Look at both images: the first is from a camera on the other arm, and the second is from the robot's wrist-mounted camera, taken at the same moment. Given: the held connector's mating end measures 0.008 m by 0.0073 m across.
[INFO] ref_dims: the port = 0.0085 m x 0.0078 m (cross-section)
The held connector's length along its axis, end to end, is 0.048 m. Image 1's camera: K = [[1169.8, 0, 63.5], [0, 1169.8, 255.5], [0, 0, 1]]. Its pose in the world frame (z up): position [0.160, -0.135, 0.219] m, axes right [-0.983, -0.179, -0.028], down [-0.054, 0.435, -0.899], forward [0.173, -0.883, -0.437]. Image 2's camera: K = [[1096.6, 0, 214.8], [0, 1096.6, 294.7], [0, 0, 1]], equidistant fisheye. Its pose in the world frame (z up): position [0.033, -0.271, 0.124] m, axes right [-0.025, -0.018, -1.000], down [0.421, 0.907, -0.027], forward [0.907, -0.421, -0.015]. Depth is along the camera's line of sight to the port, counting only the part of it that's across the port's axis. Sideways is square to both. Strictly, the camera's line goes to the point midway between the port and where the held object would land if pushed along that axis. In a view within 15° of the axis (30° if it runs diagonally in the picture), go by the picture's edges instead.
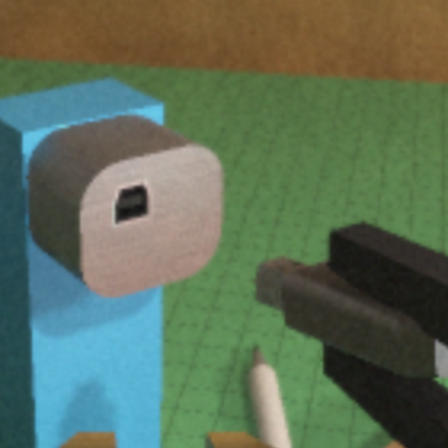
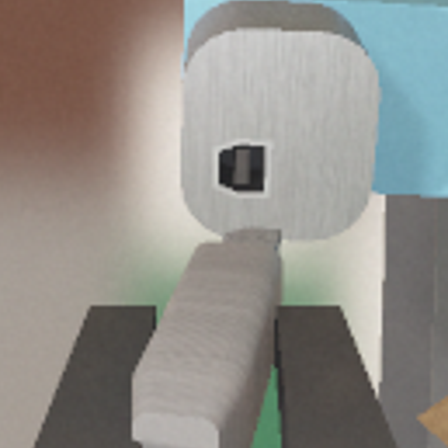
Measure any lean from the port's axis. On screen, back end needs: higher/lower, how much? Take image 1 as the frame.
Lower, 8°

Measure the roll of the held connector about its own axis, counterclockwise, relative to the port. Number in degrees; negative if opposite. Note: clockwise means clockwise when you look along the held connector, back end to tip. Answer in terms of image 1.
+2

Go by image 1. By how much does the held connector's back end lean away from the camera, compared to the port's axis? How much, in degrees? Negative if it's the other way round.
-7

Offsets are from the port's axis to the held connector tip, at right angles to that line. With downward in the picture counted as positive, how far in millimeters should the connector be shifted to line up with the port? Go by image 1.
+2.4 mm

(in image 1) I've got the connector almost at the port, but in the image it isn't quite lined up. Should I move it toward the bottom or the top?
bottom

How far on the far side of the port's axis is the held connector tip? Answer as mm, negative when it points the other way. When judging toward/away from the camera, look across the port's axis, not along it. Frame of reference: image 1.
+3.1

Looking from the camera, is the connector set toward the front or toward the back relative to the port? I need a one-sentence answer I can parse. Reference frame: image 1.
It is set toward the back.
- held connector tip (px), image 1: [271, 277]
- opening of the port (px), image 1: [132, 203]
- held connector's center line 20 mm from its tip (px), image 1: [341, 303]
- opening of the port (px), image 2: [242, 168]
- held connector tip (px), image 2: [252, 255]
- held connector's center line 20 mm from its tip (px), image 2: [226, 326]
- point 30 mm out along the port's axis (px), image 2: [247, 239]
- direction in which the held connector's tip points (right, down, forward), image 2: [0.18, -0.44, 0.88]
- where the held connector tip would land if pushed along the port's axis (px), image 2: [243, 146]
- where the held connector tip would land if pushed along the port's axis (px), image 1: [147, 199]

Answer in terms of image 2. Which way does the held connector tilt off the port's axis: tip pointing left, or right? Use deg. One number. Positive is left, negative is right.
-10

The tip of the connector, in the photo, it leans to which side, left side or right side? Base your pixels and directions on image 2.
right
